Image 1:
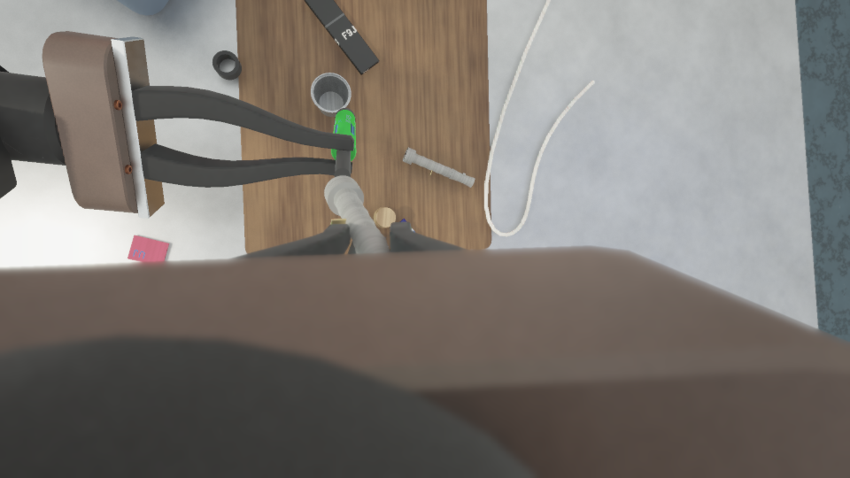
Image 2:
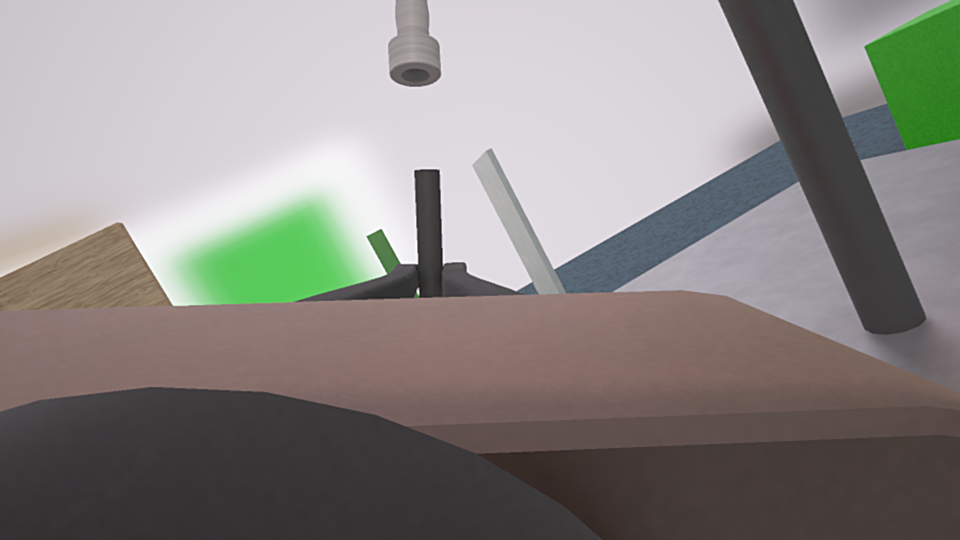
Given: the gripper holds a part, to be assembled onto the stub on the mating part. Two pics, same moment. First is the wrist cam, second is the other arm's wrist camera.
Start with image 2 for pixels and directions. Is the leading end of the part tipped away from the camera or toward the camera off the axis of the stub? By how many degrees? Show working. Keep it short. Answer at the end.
Leading end at (415, 75)
20 mm back along its center line: (412, 14)
If it were straight, that would be at (412, 8)
The difference has a component of 5.3 px away from the camera
At about 1.3 px/mm, that's 5.3 / 1.3 = 4.1 mm
Its back end leans asin(4.1 / 20) = 12° that way, so its leading end points toward the camera
=> toward, 12°
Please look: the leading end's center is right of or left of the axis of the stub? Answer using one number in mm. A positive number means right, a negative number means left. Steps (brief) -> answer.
Leading end at (415, 75), stub at (427, 170)
Gap along the axis ≈ 29.0 mm
Pushed straight on, it lands at (419, 170)
Its miss has a component of 7.8 px left
Scale that way ≈ 3.16 px/mm
Offset = 7.8 / 3.16 = 2.5 mm
=> -2.5
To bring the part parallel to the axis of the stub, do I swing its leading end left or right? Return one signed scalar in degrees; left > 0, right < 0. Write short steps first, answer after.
Leading end at (415, 75)
20 mm back along its center line: (412, 14)
If it were straight, that would be at (412, 8)
The difference has a component of 1.1 px left
At about 3.24 px/mm, that's 1.1 / 3.24 = 0.3 mm
Its back end leans asin(0.3 / 20) = 1° that way, so its leading end points right
=> 1
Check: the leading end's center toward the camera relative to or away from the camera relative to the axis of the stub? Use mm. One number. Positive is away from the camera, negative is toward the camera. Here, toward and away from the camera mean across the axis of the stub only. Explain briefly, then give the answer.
Image 2: leading end at (415, 75), stub at (427, 170)
Image 1: leading end at (341, 192), stub at (342, 175)
Let g be the gap along the axis, d the offset away from image 2's camera, and s the offset to the right in image 2
s ≈ -2.5 mm
In image 2 it looks 28.9 mm out along the axis: 1.0 g - 0.09 d = 28.9
In image 1 it looks 0.1 mm across the axis (right is positive): 1.0 d + 0.06 s = 0.1
Solving: g = 28.9 mm, d = 0.2 mm
=> 0.2
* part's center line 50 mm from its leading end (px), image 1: (368, 240)
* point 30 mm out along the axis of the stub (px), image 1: (341, 198)
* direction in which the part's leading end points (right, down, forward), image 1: [-0.35, -0.44, 0.83]
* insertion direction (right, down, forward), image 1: [-0.15, -0.47, 0.87]
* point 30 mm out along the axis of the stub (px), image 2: (423, 72)
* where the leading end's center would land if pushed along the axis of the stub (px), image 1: (343, 171)
